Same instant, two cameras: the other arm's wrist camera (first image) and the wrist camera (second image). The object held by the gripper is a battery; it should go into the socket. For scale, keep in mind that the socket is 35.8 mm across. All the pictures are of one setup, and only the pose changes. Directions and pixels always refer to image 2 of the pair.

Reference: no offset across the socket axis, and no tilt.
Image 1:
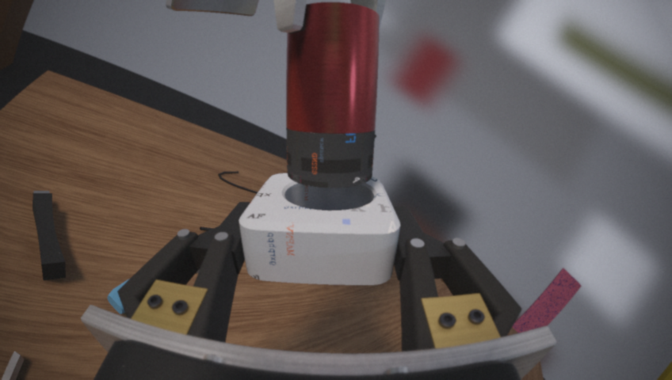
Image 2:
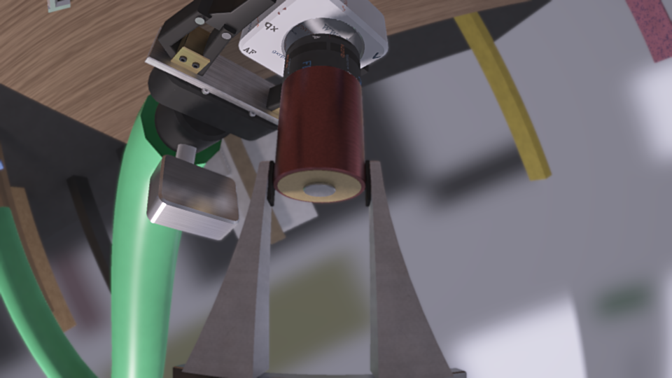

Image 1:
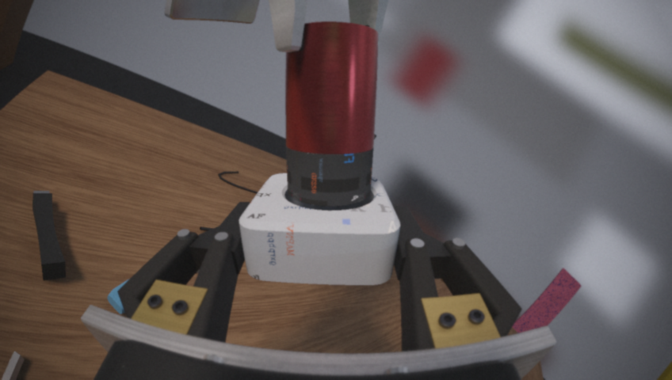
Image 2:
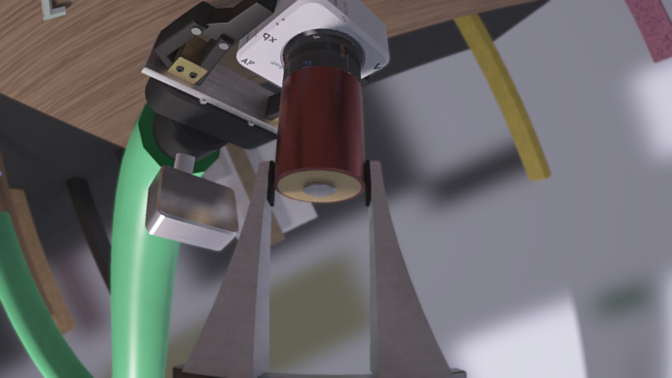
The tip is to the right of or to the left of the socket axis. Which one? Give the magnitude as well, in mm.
0.1 mm left
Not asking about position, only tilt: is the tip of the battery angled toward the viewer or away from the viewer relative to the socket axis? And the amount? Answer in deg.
0.0°
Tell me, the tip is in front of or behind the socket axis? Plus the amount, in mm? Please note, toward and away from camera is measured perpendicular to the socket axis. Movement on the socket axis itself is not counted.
0.2 mm in front
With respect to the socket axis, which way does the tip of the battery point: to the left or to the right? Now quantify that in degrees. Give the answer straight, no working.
0.2° right
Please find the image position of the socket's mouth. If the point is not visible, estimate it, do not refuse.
(322, 59)

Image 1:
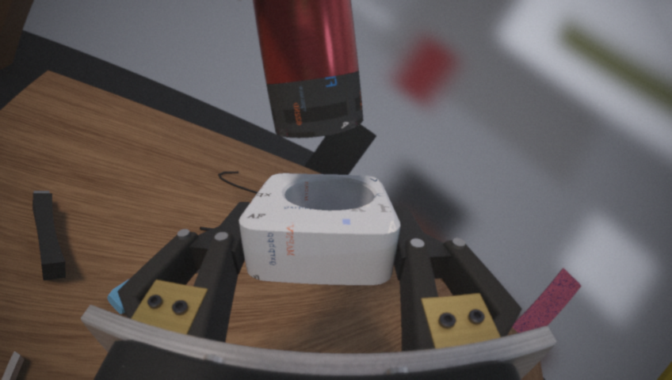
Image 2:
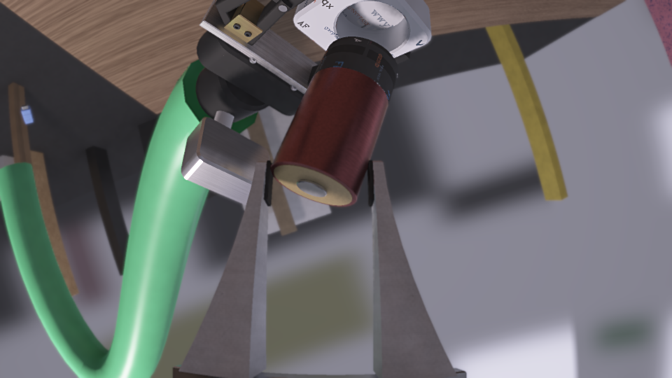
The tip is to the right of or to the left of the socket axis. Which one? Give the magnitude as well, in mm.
3.1 mm left
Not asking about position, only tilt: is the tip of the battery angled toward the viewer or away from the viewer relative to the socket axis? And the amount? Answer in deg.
0.0°
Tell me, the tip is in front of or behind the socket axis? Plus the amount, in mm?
3.0 mm in front
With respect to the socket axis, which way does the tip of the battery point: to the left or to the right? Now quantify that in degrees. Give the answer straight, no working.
12.0° right
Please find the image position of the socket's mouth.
(371, 30)

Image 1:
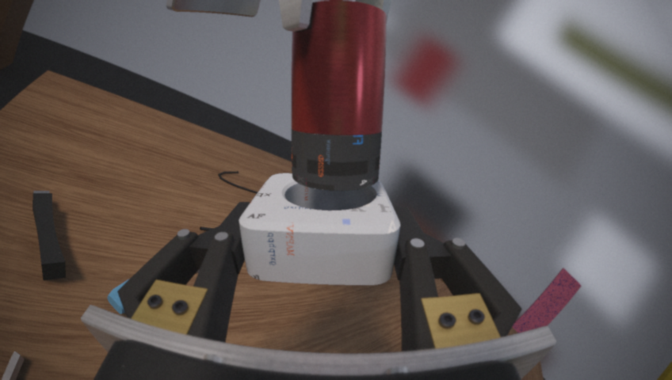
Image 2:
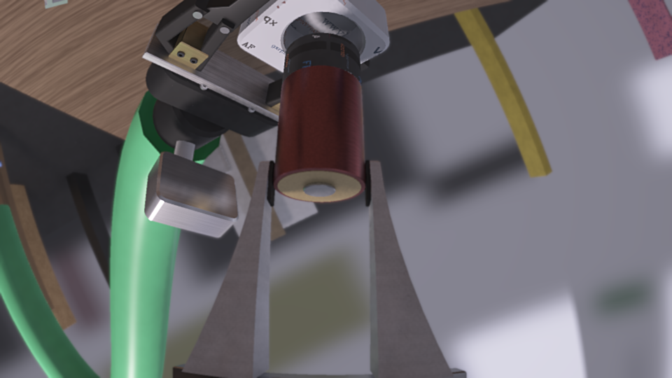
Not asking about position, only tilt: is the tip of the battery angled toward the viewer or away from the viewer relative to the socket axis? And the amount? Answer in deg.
0.0°
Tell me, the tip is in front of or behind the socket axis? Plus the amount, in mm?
3.1 mm behind
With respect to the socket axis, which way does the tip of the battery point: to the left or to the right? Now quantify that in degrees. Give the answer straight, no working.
0.0°
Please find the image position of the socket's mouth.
(323, 43)

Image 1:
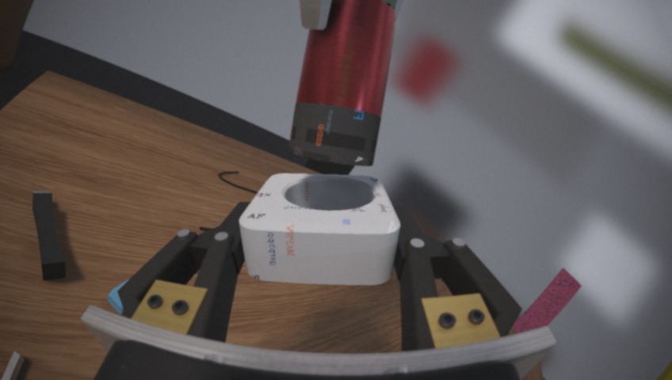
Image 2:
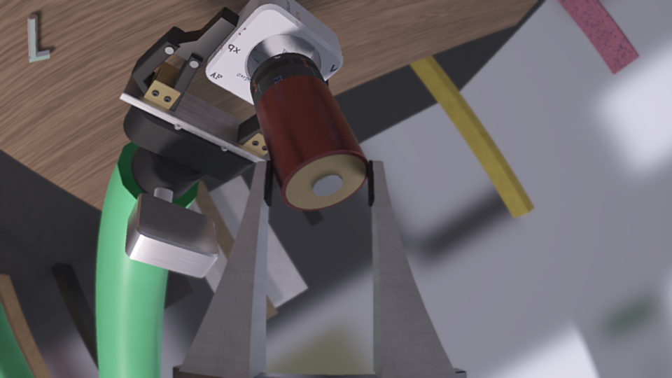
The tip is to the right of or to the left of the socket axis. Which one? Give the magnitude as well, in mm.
0.5 mm right
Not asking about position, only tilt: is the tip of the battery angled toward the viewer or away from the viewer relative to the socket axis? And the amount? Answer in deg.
1.3° away
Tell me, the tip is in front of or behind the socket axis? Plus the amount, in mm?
0.3 mm in front
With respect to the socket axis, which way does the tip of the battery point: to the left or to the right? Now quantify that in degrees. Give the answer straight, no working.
11.9° left
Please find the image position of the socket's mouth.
(283, 66)

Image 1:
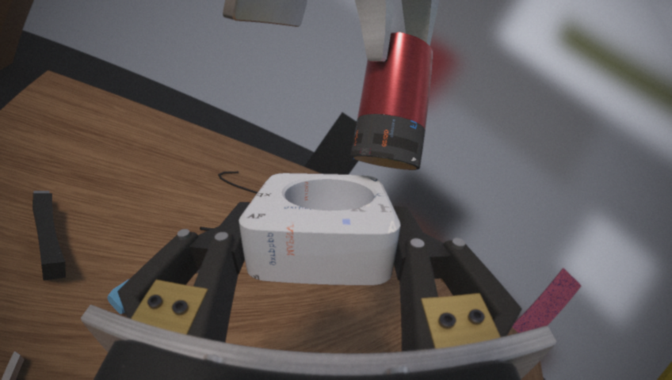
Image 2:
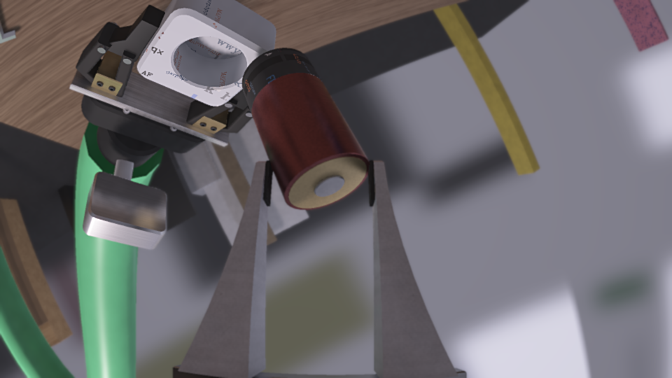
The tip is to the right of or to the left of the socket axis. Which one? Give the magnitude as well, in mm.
31.9 mm right
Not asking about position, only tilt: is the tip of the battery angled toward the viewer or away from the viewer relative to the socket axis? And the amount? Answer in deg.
13.7° away
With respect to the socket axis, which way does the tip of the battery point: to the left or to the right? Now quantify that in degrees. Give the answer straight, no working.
17.7° left
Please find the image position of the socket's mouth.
(209, 65)
